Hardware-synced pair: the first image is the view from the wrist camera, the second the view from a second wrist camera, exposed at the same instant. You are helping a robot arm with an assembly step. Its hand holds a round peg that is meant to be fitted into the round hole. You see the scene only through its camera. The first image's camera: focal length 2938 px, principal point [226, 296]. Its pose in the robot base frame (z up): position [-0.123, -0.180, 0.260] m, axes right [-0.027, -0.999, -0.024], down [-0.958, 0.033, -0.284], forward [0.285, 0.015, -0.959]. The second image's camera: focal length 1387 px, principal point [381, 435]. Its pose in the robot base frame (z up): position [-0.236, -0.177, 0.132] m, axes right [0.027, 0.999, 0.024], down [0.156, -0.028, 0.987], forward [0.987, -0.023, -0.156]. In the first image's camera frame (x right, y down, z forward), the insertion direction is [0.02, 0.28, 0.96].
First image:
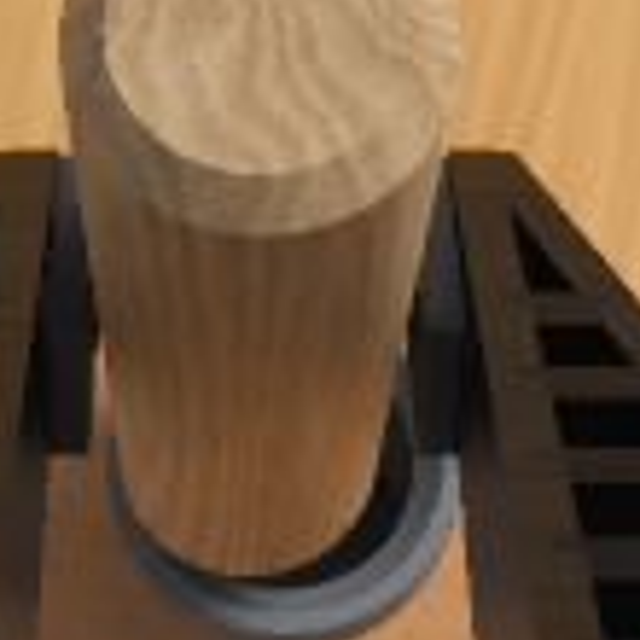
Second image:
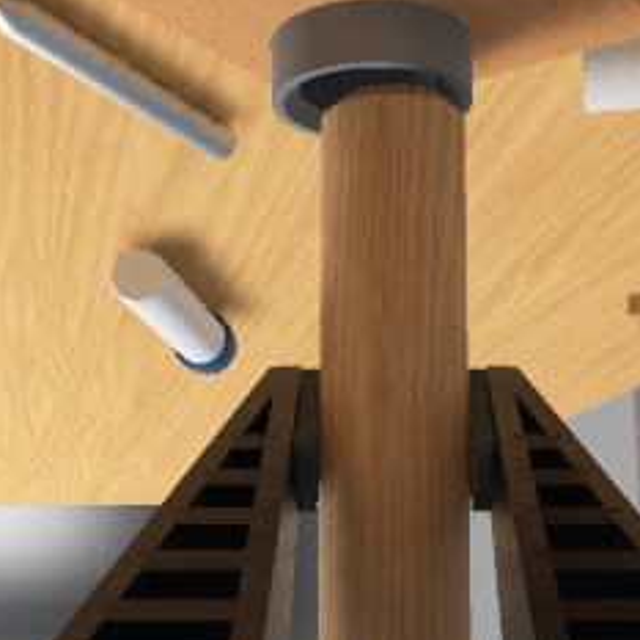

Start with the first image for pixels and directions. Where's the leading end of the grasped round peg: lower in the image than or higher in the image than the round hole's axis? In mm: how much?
0.0 mm
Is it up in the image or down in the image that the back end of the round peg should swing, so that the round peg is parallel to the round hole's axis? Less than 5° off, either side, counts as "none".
none
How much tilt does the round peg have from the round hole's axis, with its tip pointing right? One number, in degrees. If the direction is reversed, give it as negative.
-1
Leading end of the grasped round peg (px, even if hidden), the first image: [247, 456]
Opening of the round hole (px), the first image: [285, 456]
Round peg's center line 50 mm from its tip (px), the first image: [254, 231]
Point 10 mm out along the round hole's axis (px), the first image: [284, 420]
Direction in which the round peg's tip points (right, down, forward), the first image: [0.00, 0.28, 0.96]
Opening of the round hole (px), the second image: [372, 104]
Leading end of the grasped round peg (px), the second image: [393, 106]
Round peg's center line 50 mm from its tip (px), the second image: [394, 523]
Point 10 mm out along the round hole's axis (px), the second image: [374, 184]
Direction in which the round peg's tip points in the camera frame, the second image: [0.00, -0.99, 0.16]
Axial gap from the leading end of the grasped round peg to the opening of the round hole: 0.3 mm
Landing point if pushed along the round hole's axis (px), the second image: [393, 104]
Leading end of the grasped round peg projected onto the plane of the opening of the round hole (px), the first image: [247, 457]
